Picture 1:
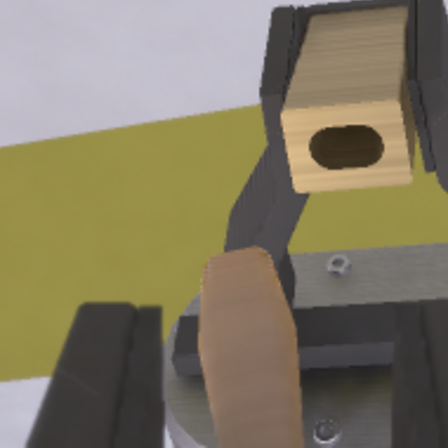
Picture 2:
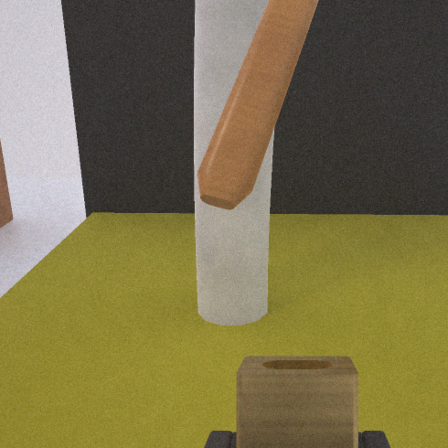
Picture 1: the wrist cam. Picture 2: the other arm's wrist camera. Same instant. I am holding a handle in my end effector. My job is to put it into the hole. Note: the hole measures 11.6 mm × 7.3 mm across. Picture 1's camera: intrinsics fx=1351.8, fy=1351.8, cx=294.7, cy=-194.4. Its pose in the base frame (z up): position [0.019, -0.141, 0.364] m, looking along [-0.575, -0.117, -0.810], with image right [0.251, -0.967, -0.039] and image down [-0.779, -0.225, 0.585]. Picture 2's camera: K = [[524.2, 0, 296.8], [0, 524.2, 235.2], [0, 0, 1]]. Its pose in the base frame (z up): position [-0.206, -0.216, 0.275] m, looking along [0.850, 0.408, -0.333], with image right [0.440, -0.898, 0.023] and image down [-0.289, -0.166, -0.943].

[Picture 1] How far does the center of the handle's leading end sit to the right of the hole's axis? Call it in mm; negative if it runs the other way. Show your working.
Leading end at (237, 266), hole at (346, 147)
Gap along the axis ≈ 26.4 mm
Pushed straight in, it lands at (266, 167)
Its miss has a component of 72.6 px to the left
Scale that way ≈ 6.51 px/mm
Offset = 72.6 / 6.51 = 11.2 mm
Answer: -11.2
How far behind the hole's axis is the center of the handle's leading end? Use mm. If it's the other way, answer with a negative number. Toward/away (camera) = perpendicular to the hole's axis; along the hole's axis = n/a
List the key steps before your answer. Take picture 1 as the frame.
Picture 1: leading end at (237, 266), hole at (346, 147)
Picture 2: leading end at (217, 202), hole at (297, 364)
Let g be the gap along the axis, d the offset away from picture 1's camera, and s the offset to the right in picture 1
s ≈ -11.1 mm
In picture 1 it looks 18.5 mm out along the axis: 0.49 g + 0.87 d + 0.05 s = 18.5
In picture 2 it looks 25.4 mm out along the axis: 0.98 g - 0.19 d - 0.08 s = 25.4
Solving: g = 26.4 mm, d = 7.0 mm
Answer: 7.0
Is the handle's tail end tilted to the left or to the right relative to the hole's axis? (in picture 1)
right
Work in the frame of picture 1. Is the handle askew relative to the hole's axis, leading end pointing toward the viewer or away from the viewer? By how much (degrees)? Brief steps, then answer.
If it were straight, the handle would be seen about 35° from end-on
It's seen about 7° from end-on
Its tail end leans 35 - 7 = 28° toward the viewer, so its leading end points away from the viewer
Answer: away, 28°
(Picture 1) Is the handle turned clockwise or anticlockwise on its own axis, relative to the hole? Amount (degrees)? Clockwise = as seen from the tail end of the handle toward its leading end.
anticlockwise, 3°
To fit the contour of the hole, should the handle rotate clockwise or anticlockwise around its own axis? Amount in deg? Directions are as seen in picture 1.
clockwise, 3°
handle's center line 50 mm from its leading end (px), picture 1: (246, 328)
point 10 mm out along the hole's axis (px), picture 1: (339, 181)
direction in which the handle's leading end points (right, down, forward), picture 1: [-0.06, 0.21, 0.98]
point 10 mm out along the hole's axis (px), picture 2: (297, 303)
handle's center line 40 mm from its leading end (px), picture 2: (281, 32)
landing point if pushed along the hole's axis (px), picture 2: (216, 367)
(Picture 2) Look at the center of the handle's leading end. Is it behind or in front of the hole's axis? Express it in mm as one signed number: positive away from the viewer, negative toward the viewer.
-1.3
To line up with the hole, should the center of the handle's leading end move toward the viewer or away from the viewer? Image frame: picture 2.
away
